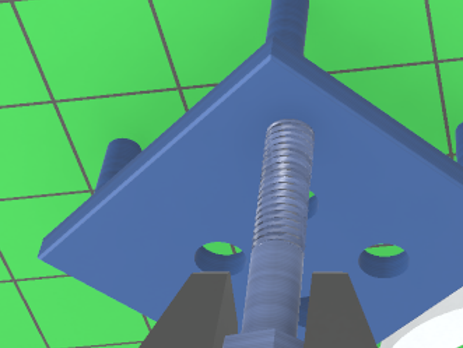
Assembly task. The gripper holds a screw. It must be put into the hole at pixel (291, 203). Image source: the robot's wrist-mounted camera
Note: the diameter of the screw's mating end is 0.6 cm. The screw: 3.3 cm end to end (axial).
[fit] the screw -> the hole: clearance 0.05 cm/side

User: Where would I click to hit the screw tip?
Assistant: (290, 132)
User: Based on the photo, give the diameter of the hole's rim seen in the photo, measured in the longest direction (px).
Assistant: 54 px
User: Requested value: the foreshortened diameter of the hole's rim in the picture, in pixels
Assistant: 37 px
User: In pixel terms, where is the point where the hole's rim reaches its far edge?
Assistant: (289, 222)
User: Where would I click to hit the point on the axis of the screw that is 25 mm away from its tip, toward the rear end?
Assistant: (270, 318)
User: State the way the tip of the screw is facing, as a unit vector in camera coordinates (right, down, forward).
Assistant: [0.00, -0.70, 0.71]
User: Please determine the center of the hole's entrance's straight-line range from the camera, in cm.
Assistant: 15.7 cm
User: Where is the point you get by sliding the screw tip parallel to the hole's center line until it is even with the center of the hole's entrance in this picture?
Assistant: (291, 129)
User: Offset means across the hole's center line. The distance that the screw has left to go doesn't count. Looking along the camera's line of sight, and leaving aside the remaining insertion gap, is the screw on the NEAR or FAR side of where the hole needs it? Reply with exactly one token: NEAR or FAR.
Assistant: NEAR
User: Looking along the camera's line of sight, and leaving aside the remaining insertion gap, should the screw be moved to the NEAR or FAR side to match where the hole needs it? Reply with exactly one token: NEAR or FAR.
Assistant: FAR
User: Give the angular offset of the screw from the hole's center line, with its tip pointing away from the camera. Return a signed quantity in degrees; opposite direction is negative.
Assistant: -8
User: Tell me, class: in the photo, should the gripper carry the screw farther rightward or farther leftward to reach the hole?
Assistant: It should carry it farther rightward.
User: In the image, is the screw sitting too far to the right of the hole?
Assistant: No
